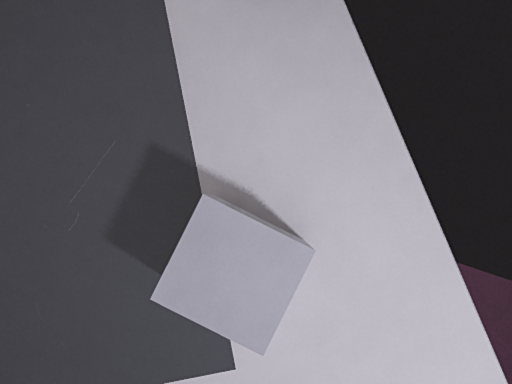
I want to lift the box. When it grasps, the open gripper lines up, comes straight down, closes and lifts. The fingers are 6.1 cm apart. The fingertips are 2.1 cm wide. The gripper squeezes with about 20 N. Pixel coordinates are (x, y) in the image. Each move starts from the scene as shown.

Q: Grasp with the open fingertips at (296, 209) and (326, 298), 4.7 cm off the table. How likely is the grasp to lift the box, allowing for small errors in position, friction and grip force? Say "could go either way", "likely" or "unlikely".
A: unlikely

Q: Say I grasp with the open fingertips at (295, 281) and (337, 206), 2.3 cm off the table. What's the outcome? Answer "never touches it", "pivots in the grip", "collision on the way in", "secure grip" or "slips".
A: collision on the way in
